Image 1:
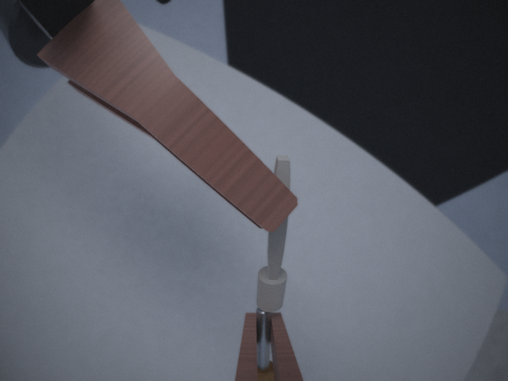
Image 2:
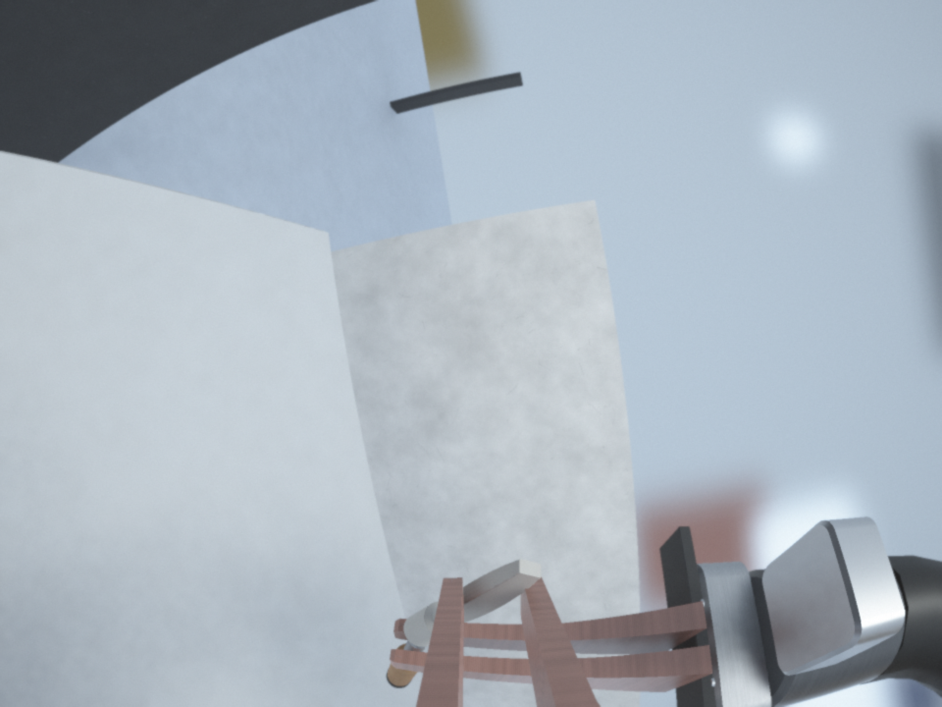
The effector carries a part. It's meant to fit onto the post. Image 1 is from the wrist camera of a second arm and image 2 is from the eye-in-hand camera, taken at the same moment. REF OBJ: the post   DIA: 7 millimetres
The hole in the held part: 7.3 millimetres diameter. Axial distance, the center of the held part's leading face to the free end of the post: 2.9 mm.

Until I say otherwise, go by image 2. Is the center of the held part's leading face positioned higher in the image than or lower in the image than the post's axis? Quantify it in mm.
Higher, 3 mm

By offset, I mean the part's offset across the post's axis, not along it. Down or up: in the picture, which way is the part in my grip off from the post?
up

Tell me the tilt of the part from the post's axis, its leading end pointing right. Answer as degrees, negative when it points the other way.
-17

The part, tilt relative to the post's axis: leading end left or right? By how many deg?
Left, 17°

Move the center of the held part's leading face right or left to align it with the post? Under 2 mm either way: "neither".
neither
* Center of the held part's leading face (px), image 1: [269, 302]
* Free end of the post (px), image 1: [263, 308]
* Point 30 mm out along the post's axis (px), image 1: [264, 247]
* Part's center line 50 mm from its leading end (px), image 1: [279, 204]
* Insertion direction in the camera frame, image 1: [0.00, 0.99, 0.12]
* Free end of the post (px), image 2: [419, 639]
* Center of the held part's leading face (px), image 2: [419, 630]
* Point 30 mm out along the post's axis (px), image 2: [430, 618]
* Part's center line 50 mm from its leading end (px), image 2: [494, 589]
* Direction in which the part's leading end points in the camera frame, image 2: [-0.47, 0.65, 0.59]
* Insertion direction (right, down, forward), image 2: [-0.20, 0.71, 0.68]
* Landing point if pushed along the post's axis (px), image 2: [418, 632]
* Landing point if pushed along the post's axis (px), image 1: [269, 308]
